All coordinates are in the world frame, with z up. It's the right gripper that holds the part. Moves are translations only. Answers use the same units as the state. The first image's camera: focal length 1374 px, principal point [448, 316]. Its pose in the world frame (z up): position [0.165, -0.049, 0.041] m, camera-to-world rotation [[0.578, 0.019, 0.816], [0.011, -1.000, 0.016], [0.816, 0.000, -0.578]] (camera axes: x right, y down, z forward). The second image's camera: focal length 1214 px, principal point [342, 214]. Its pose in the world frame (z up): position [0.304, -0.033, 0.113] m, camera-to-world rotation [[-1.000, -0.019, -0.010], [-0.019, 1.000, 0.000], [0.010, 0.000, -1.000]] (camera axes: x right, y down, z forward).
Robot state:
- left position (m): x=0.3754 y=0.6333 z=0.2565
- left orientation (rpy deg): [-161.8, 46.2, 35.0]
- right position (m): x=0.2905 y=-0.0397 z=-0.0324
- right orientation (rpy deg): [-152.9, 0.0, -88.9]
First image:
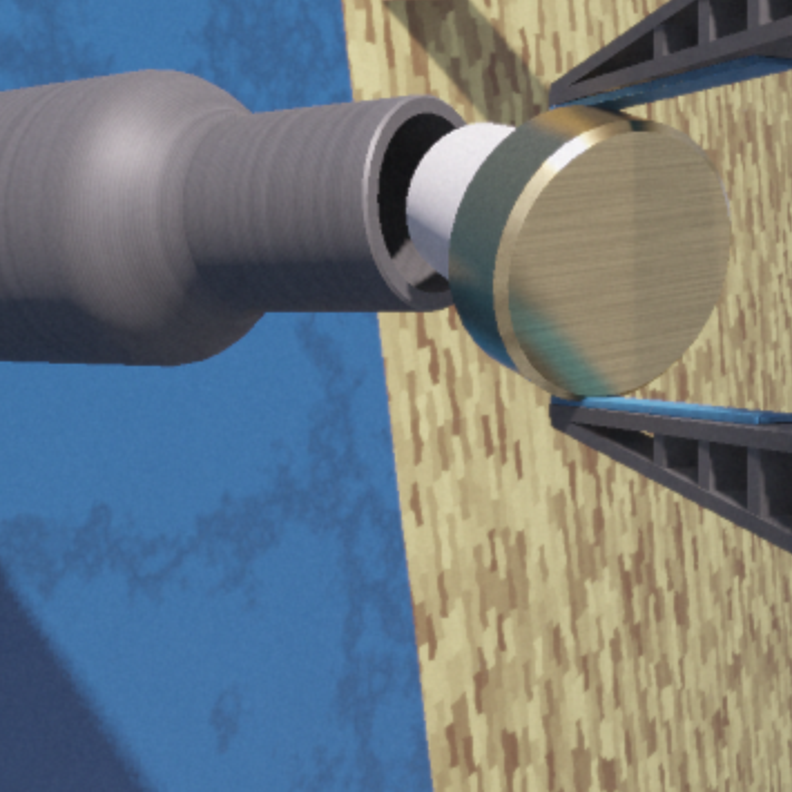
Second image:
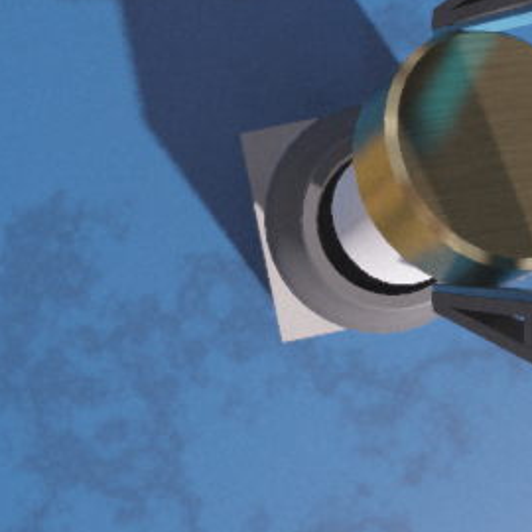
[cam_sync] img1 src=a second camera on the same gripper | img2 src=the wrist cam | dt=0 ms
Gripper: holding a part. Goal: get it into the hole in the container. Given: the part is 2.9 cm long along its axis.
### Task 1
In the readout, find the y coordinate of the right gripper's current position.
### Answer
-0.0397 m
